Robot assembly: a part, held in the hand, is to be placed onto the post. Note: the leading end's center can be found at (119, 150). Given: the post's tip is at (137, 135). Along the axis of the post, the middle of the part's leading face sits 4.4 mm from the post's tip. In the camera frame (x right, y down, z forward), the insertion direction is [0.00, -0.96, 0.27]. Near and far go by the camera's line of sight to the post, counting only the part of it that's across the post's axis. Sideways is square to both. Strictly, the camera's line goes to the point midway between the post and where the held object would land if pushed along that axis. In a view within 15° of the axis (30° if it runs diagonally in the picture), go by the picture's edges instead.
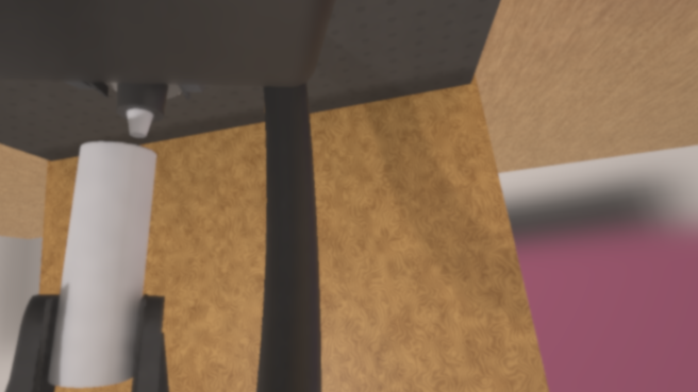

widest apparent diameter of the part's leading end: 76 px
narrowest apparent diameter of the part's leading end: 17 px
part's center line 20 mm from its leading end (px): (109, 235)
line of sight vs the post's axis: 71°
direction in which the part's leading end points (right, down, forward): [0.03, -0.98, 0.22]
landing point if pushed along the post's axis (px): (121, 133)
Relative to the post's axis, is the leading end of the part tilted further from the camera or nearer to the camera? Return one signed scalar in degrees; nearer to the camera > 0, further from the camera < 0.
4
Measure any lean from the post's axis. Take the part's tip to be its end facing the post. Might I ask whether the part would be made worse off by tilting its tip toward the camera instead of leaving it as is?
Yes
